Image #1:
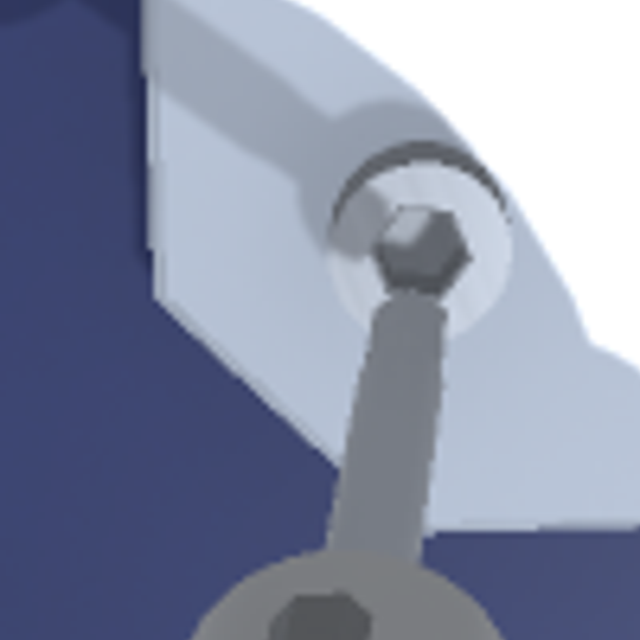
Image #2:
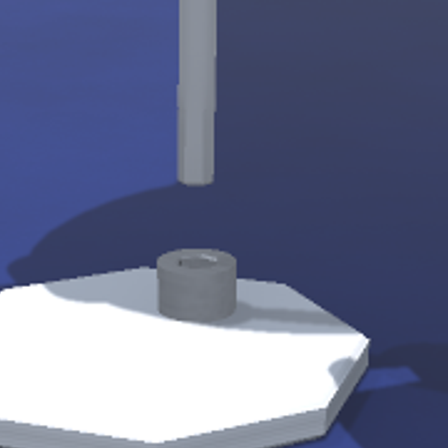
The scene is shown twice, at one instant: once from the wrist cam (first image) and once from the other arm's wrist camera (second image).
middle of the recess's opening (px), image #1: (420, 254)
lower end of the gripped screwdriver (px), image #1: (410, 326)
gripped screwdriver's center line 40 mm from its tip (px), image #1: (365, 597)
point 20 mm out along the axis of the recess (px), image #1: (425, 332)
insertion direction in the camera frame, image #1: [0.12, -0.45, 0.89]
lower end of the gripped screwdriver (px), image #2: (195, 183)
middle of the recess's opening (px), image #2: (196, 261)
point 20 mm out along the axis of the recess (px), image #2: (196, 117)
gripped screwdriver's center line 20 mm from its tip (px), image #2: (197, 28)
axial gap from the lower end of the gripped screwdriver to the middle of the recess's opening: 10.6 mm
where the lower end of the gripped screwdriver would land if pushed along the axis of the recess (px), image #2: (195, 256)
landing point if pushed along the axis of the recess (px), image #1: (408, 285)
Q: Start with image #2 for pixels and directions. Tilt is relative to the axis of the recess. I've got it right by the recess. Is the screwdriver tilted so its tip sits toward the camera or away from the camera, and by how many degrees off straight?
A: Tip toward the camera, 7°
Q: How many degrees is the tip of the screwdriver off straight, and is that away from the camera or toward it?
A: 7°, toward the camera
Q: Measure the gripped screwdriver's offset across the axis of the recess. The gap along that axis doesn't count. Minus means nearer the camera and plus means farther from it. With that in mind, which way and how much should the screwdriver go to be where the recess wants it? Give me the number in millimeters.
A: -2.1 mm
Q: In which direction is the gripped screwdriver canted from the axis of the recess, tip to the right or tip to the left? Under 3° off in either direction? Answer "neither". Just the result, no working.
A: neither
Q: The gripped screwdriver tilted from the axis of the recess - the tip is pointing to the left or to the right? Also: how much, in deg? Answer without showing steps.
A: left, 1°
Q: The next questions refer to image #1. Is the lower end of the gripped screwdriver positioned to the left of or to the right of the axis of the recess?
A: left
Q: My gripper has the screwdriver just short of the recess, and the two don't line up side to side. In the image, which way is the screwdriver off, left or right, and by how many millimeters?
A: Left, 0.6 mm
